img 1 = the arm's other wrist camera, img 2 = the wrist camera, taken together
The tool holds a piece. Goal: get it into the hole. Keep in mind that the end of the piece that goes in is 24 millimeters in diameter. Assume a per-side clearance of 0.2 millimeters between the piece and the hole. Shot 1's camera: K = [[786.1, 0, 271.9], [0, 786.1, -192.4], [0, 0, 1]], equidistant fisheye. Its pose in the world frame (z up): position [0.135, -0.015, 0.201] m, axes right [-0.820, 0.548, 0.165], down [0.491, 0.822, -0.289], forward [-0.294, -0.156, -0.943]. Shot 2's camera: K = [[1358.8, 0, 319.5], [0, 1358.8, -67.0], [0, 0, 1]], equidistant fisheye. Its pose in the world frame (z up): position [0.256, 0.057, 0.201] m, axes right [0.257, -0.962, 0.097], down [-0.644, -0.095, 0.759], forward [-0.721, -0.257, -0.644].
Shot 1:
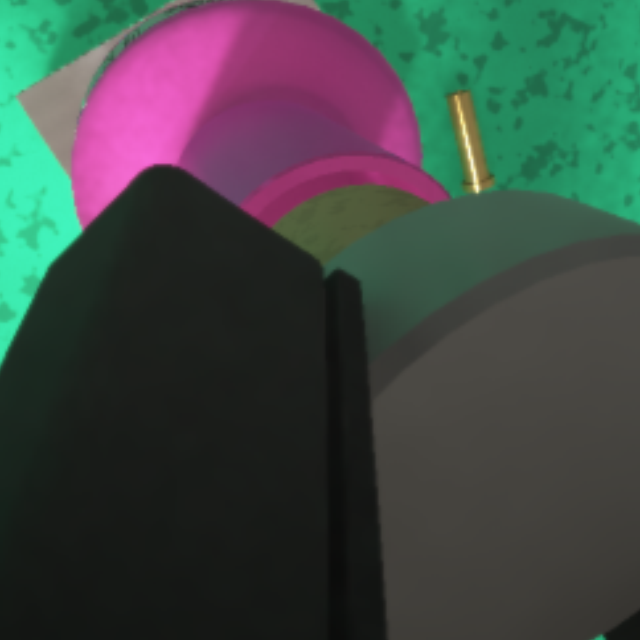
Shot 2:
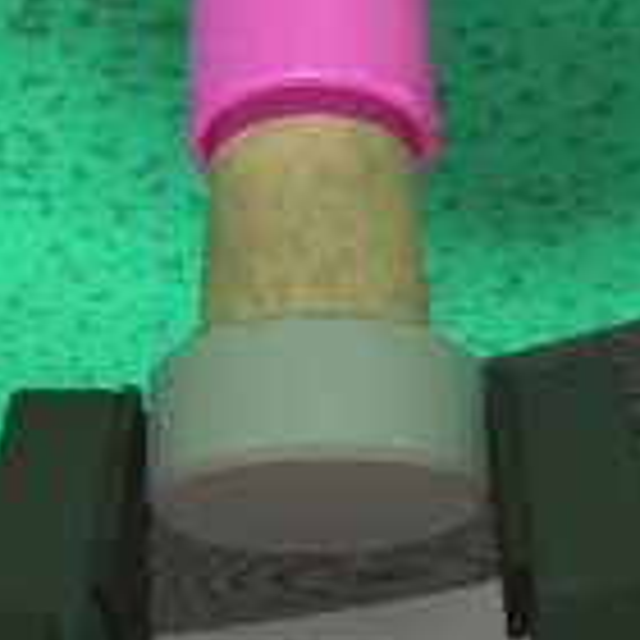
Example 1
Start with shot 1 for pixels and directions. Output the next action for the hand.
It's lined up and straight, so slide it straight in.
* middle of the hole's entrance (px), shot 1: [345, 281]
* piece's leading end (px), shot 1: [356, 290]
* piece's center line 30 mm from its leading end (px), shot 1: [496, 435]
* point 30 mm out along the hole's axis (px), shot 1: [474, 417]
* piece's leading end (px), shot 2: [311, 172]
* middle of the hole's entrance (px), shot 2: [311, 147]
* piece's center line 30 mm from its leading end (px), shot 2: [317, 426]
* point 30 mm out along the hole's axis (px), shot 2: [316, 397]
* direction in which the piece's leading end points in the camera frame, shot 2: [-0.02, -0.75, 0.66]
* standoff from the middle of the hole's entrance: 3.1 mm
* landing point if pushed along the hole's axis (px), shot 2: [311, 148]
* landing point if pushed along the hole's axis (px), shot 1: [347, 280]
